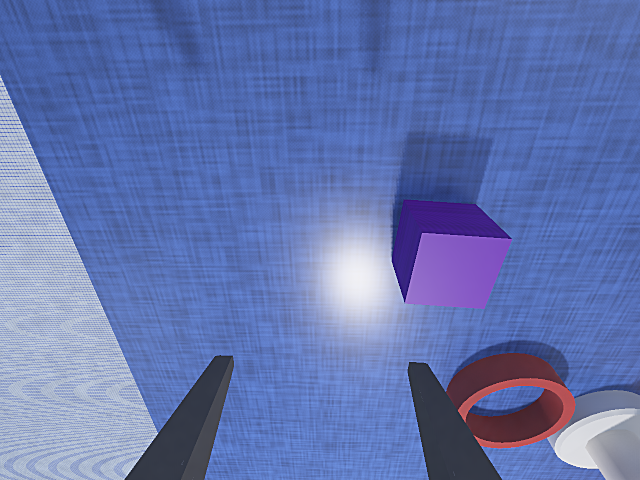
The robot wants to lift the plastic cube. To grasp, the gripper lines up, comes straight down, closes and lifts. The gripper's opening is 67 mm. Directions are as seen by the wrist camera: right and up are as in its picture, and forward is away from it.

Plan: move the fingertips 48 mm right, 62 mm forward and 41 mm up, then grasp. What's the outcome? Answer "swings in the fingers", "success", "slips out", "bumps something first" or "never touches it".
bumps something first

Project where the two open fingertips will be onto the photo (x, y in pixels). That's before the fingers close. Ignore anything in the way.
[345, 249] and [462, 252]
